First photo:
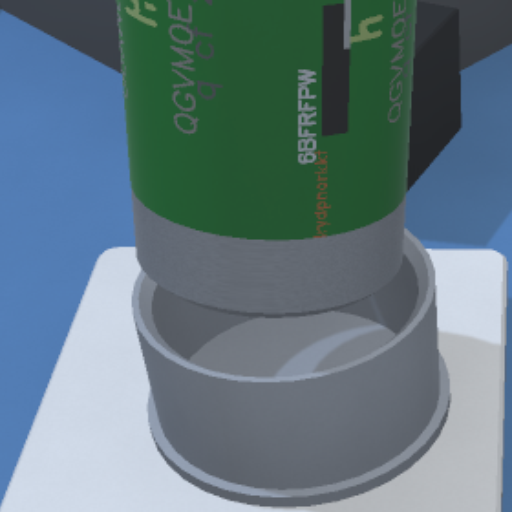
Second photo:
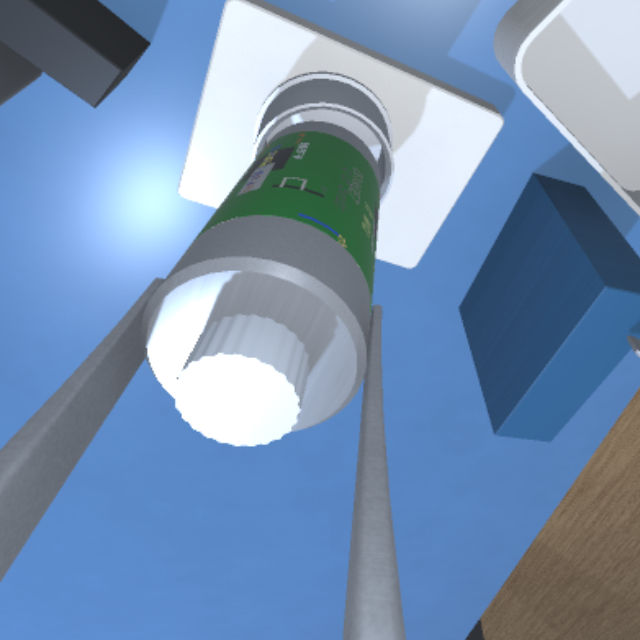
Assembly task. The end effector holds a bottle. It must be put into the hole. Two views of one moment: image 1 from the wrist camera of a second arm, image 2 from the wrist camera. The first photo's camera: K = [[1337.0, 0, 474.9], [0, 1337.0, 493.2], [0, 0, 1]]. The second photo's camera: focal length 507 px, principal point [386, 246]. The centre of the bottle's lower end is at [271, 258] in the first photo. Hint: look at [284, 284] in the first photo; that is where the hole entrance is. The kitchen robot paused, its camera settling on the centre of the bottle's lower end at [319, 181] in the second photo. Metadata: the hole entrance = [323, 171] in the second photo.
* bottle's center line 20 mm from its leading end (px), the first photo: [270, 156]
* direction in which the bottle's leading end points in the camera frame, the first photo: [-0.08, 0.80, 0.59]
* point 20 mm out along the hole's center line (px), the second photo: [323, 197]
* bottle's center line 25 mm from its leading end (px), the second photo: [309, 207]
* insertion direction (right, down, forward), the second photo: [-0.08, -0.60, 0.80]
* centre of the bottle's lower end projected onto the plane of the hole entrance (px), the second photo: [319, 174]
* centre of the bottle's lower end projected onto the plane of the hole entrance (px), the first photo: [274, 280]
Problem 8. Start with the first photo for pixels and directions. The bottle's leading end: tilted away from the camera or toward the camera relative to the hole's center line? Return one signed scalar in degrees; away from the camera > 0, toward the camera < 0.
-8
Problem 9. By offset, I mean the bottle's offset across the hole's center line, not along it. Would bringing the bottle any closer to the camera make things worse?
No
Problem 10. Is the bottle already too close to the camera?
No
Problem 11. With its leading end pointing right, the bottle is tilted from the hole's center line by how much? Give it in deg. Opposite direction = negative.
-7
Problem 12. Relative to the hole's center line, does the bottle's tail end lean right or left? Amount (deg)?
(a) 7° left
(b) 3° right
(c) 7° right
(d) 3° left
c
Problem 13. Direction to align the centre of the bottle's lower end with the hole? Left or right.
right
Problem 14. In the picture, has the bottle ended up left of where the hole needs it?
Yes
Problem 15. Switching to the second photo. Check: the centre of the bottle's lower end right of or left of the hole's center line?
left
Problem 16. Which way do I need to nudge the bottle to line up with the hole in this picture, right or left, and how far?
Right, 1.6 mm
